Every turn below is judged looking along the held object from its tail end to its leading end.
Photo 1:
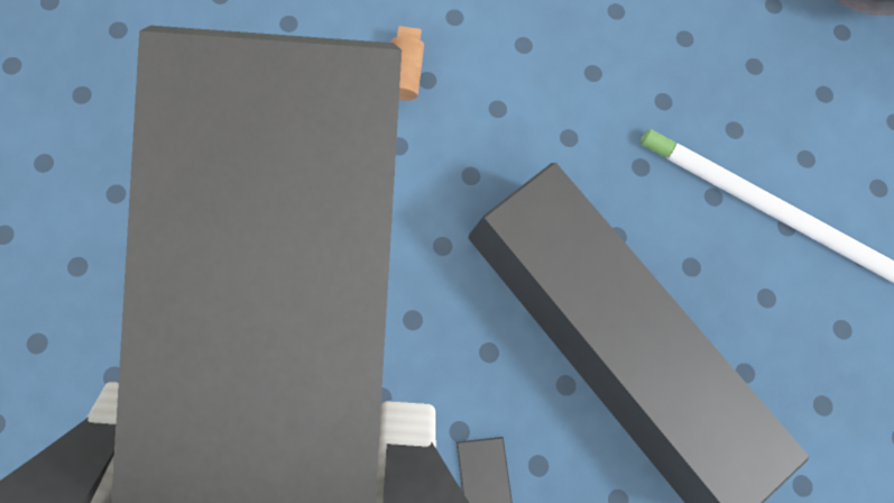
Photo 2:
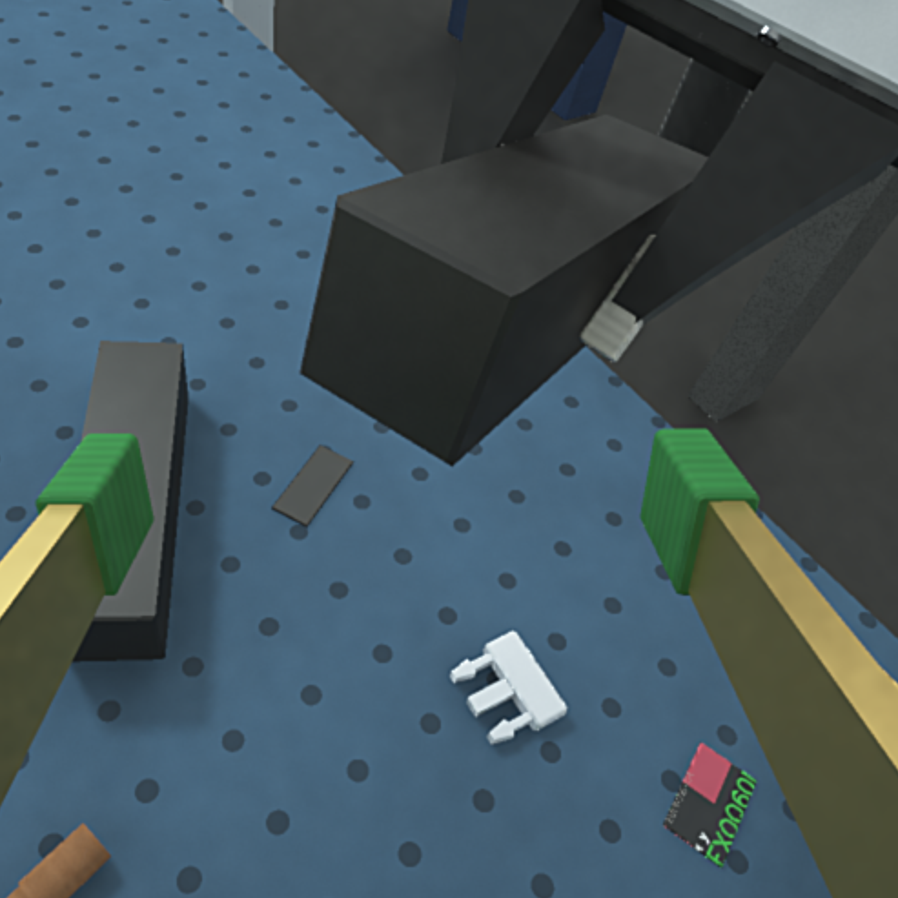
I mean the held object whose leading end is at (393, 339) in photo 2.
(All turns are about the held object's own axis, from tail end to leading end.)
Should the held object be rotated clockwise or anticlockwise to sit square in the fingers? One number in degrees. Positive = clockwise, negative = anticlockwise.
-6
